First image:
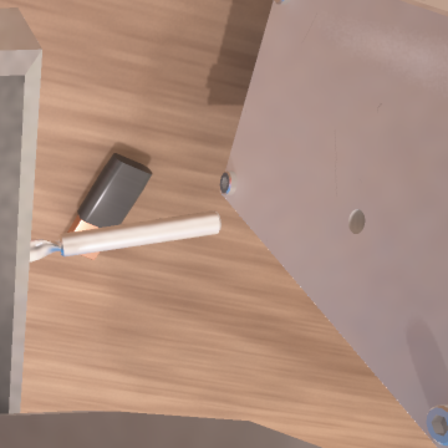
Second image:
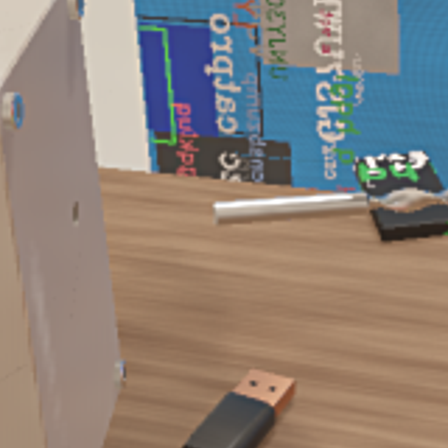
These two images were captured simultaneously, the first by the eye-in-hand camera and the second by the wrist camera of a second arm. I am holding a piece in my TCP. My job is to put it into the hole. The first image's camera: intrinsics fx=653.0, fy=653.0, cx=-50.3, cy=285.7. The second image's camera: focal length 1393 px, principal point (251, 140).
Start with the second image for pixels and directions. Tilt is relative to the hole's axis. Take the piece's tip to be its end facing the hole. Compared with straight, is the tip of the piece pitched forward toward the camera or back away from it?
The tip is pitched forward toward the camera.
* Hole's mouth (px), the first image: (356, 221)
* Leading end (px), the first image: (217, 221)
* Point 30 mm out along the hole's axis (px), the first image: (199, 221)
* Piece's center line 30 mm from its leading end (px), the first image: (56, 246)
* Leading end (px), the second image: (213, 214)
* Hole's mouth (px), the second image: (76, 213)
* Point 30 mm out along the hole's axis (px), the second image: (231, 214)
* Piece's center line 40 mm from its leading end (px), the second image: (423, 199)
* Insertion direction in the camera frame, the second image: [-0.99, 0.00, 0.12]
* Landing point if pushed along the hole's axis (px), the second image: (76, 213)
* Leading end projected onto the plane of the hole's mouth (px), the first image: (356, 221)
